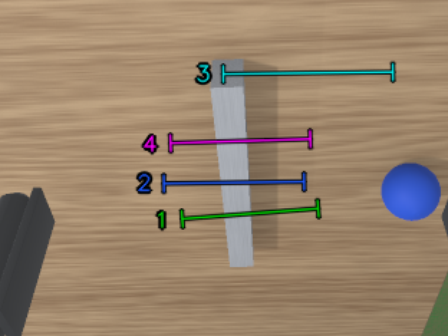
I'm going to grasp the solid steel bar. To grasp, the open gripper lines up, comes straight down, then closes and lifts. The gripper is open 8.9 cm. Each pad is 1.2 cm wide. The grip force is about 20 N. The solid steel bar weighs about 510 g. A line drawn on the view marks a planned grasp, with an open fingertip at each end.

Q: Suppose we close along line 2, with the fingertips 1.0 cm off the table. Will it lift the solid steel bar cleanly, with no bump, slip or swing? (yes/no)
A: yes
